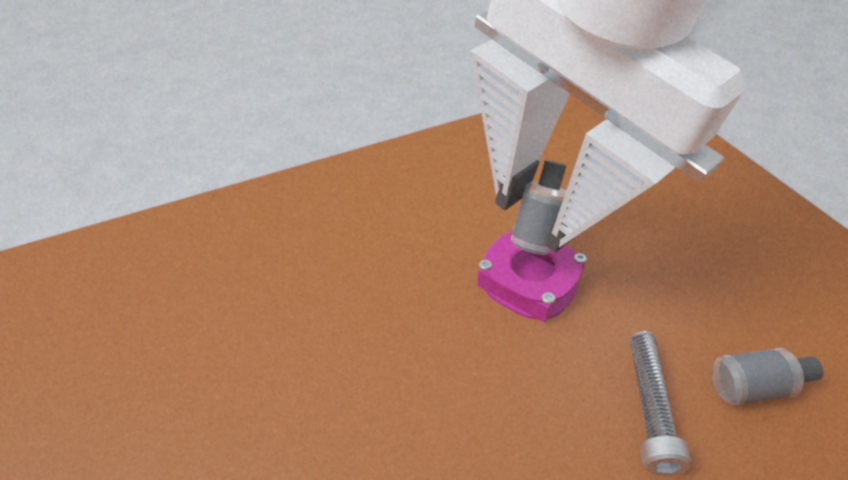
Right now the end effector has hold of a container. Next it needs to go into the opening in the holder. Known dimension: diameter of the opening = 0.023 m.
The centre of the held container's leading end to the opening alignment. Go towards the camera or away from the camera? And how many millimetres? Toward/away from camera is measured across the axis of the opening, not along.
away, 3 mm
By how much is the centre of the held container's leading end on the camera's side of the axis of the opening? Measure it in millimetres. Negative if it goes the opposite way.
3
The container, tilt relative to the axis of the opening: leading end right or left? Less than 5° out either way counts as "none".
left
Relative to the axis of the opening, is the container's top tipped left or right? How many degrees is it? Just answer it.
right, 7°
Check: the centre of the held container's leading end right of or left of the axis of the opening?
left
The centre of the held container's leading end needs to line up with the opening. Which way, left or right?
right
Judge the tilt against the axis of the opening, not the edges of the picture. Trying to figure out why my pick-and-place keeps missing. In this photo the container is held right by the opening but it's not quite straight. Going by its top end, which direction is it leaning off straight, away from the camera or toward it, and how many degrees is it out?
Away from the camera, 32°
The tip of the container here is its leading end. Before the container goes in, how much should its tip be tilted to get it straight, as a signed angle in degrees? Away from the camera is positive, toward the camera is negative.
+32°
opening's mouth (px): x=533, y=263
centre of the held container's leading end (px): x=531, y=248
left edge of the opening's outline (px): x=511, y=259
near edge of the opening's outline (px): x=530, y=279
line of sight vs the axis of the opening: 43°
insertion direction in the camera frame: [0.01, 0.71, 0.71]
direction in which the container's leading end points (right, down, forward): [-0.23, 0.94, 0.26]
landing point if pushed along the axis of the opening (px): x=528, y=267
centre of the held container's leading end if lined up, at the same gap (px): x=536, y=244
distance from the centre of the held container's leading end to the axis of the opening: 4 mm
